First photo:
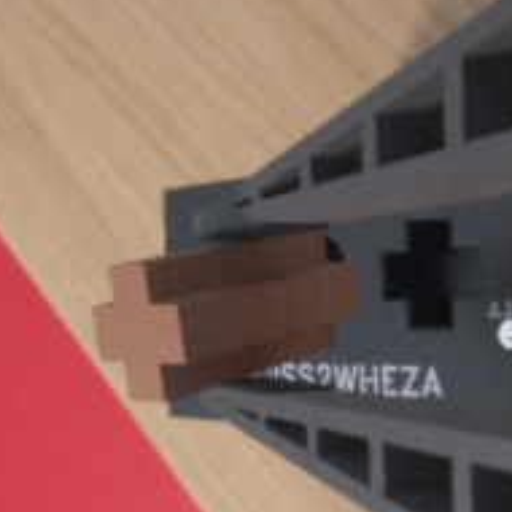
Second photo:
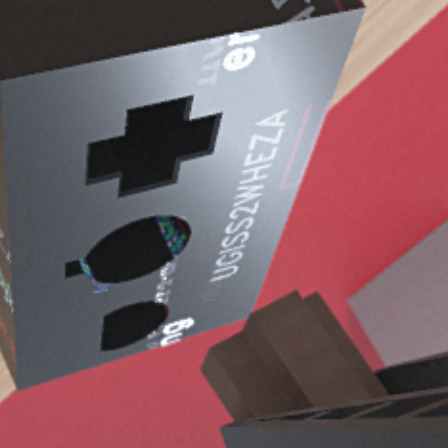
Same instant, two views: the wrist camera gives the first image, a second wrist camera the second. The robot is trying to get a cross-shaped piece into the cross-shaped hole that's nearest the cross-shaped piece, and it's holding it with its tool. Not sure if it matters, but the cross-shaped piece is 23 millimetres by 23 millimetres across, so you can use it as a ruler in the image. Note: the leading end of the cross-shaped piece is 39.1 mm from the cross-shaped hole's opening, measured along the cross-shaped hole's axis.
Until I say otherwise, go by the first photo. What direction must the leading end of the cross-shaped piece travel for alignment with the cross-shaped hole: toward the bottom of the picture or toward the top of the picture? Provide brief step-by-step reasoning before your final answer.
Tip at (311, 288), cross-shaped hole at (428, 273)
Gap along the axis ≈ 39.1 mm
Pushed straight in, it lands at (421, 288)
Its miss has a component of 15.3 px toward the bottom of the picture
Scale that way ≈ 4.51 px/mm
Offset = 15.3 / 4.51 = 3.4 mm
So: Up

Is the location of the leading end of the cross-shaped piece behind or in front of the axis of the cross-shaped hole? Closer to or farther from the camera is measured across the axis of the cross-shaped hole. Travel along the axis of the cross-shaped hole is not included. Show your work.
The first photo: tip at (311, 288), cross-shaped hole at (428, 273)
The second photo: tip at (258, 329), cross-shaped hole at (153, 149)
Let g be the gap along the axis, d the offset away from the first photo's camera, and s the offset downward in the first photo
s ≈ 3.4 mm
In the first photo it looks 22.3 mm out along the axis: 0.53 g + 0.85 d - 0.01 s = 22.3
In the second photo it looks 34.7 mm out along the axis: 0.85 g + 0.49 d + 0.21 s = 34.7
Solving: g = 38.8 mm, d = 2.1 mm
So: Behind

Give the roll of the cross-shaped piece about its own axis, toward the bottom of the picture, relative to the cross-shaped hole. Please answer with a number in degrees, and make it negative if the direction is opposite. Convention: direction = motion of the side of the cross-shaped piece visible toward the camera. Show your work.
Across its tip, its midline runs from (303, 229) to (319, 346)
Matched to the cross-shaped hole, that would run from (303, 229) to (319, 346)
So it's rolled about 0°
So: 0

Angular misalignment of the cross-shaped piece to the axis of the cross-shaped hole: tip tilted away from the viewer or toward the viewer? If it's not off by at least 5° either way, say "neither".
neither

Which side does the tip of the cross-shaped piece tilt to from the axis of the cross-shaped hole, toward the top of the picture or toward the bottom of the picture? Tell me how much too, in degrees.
10° up

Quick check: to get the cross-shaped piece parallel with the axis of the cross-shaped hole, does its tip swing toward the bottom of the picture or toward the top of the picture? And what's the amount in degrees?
10° down
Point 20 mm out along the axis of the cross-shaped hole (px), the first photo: (376, 272)
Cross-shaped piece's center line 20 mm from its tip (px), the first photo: (237, 307)
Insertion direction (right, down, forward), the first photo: [0.68, -0.03, 0.73]
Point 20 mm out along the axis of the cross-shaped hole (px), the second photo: (198, 239)
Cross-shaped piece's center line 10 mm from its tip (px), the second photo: (290, 376)
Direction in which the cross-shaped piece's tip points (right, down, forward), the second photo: [-0.56, -0.82, 0.11]
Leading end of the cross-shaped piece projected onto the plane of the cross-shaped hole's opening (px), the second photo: (169, 151)
